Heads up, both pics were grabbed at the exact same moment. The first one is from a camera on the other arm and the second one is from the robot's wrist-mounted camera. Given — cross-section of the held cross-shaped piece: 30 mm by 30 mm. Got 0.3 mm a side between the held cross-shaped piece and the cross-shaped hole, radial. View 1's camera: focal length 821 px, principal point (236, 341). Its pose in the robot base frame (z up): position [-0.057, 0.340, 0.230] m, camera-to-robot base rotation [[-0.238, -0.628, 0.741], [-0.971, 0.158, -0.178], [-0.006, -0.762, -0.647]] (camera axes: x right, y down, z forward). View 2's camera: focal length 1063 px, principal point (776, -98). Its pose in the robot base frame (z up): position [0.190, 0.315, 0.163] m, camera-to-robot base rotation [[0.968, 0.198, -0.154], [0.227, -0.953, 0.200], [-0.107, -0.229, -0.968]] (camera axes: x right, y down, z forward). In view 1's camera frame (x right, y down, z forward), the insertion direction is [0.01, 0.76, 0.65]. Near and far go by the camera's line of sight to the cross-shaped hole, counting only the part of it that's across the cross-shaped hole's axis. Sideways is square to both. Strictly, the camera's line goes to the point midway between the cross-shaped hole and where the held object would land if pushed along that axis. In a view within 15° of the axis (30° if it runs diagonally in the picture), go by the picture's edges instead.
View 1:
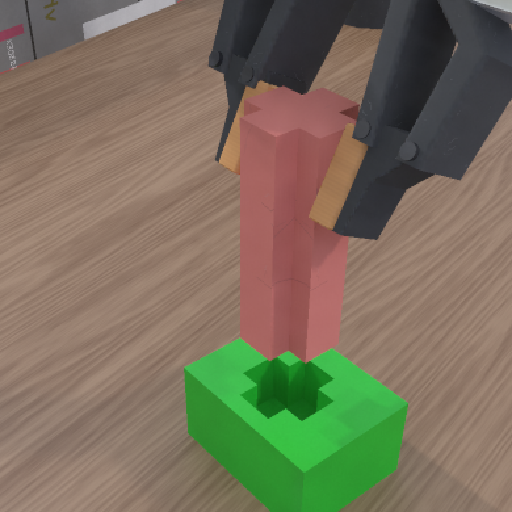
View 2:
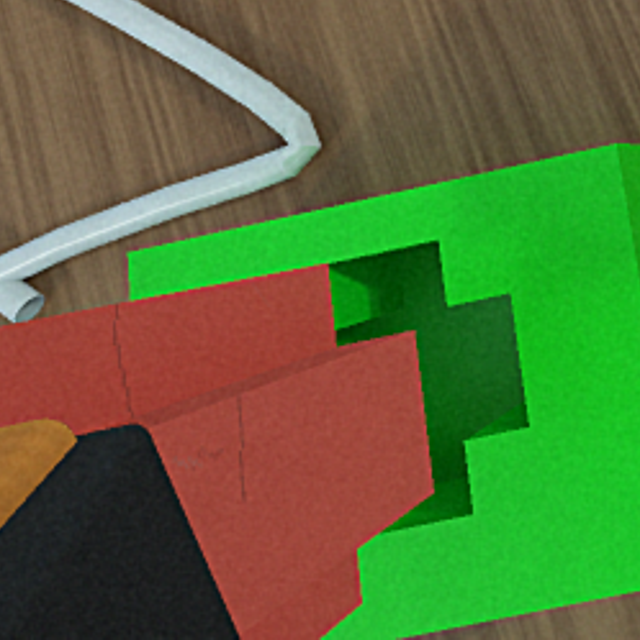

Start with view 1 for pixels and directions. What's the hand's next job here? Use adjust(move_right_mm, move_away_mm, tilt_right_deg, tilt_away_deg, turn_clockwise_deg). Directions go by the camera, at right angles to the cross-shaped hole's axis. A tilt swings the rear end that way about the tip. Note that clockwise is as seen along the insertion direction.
adjust(0.1, 0.0, 0, 0, 0)
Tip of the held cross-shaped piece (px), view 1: (290, 330)
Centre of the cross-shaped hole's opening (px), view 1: (287, 386)
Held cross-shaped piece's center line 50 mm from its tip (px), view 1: (296, 195)
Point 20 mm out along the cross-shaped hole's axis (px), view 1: (289, 342)
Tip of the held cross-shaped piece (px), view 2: (272, 442)
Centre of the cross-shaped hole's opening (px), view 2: (394, 385)
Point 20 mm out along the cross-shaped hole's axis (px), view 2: (303, 428)
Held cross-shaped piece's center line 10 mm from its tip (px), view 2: (205, 472)
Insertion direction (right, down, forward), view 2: [0.11, 0.23, 0.97]
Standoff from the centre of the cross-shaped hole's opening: 25.4 mm
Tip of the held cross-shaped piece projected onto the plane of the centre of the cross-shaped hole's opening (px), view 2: (394, 385)
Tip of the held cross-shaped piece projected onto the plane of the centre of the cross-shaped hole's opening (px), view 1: (287, 386)
